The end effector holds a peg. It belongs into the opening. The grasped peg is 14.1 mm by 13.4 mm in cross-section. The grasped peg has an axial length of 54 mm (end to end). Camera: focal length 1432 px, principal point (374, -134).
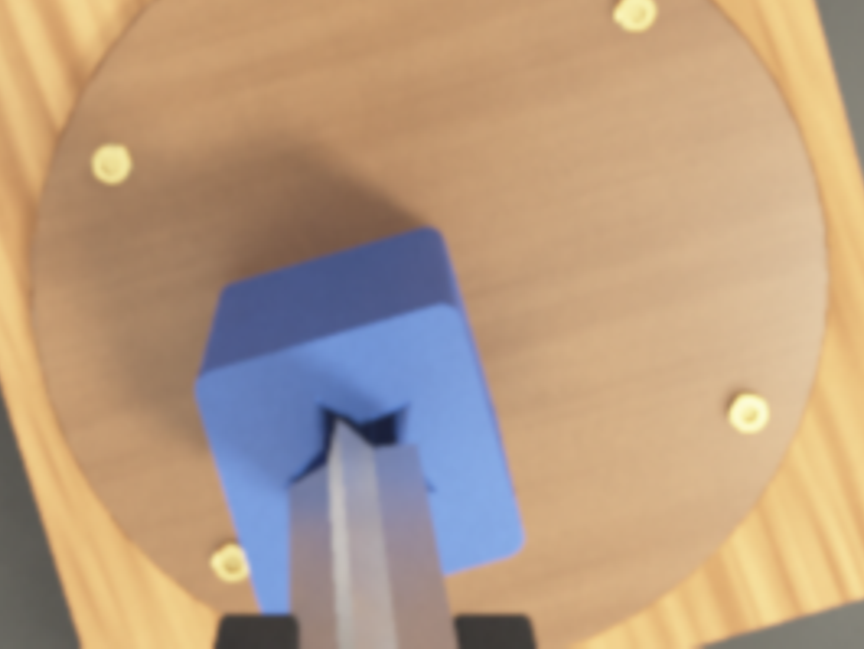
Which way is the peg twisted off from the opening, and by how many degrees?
Clockwise, 16°
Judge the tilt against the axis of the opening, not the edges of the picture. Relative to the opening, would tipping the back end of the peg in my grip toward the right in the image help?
No
